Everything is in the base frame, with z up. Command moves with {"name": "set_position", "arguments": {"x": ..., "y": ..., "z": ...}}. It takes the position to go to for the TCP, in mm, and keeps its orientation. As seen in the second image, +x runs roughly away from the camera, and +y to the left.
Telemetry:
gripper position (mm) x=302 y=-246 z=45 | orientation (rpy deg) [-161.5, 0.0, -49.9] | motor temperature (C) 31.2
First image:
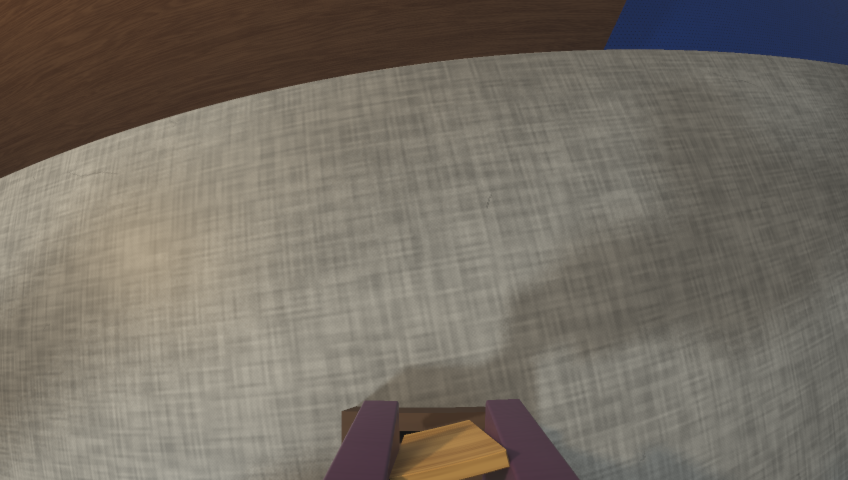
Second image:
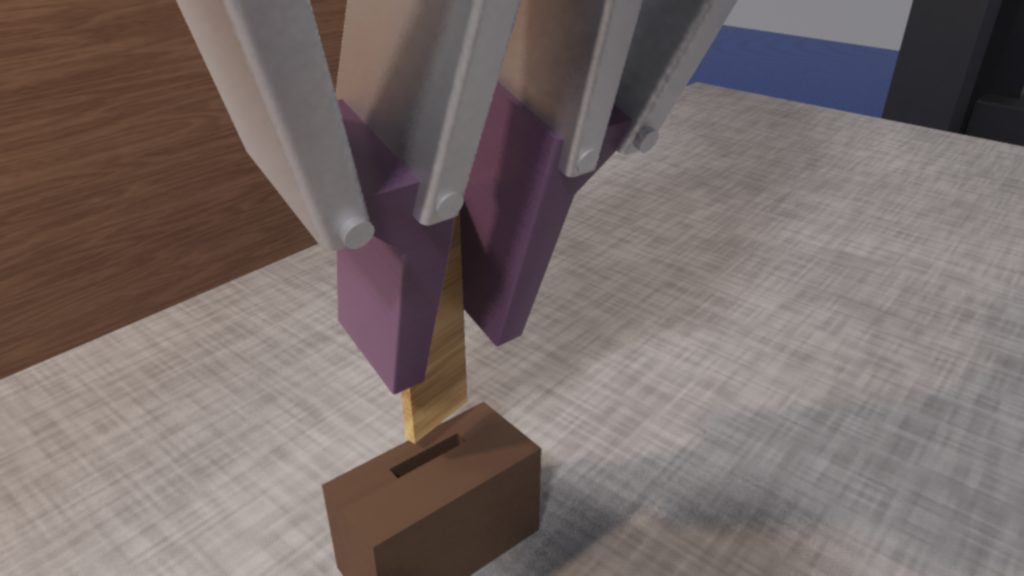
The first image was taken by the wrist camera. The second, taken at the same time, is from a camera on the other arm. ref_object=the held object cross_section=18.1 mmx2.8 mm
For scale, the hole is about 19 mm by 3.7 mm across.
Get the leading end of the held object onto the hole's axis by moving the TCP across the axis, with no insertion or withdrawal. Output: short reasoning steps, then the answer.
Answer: Now at x=302 y=-246 z=45
Move by x=-4 y=2 z=0
x: 302 - 4 = 298
y: -246 + 2 = -244
z: 45 + 0 = 45
=> {"name": "set_position", "arguments": {"x": 298, "y": -244, "z": 45}}
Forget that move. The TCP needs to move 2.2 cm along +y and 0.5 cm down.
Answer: {"name": "set_position", "arguments": {"x": 302, "y": -224, "z": 40}}
